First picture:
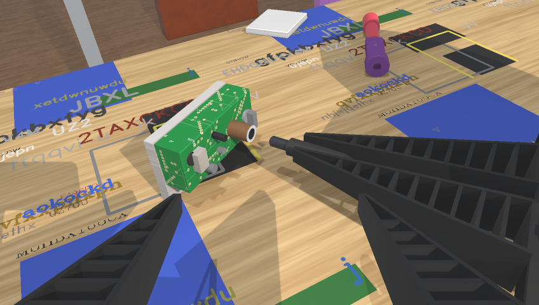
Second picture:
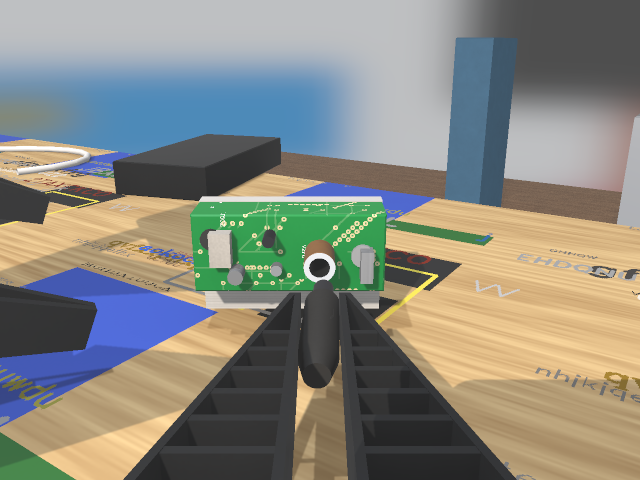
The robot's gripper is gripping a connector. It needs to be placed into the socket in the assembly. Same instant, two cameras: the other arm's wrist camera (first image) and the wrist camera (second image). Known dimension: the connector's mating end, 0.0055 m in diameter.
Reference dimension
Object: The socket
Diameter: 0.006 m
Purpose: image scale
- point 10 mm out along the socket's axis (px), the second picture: [319, 281]
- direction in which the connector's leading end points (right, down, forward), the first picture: [-0.85, -0.29, 0.44]
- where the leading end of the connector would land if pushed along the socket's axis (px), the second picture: [323, 273]
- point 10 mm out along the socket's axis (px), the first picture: [268, 138]
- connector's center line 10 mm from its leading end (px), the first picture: [288, 145]
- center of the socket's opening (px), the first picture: [251, 133]
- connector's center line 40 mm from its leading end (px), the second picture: [317, 362]
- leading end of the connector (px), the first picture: [271, 140]
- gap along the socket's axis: 10.7 mm
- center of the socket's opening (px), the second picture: [319, 267]
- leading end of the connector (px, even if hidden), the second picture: [323, 287]
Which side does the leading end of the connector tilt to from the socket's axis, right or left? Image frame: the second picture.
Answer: right
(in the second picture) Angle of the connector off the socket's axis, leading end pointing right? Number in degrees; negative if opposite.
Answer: 2.1
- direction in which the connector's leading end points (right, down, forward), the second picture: [0.04, -0.31, 0.95]
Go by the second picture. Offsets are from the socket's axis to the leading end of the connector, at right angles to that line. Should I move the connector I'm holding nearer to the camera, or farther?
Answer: I should move it nearer.
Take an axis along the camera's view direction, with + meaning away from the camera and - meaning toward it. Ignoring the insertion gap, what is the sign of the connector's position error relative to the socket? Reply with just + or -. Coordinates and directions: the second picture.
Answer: +
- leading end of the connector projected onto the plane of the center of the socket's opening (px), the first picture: [252, 135]
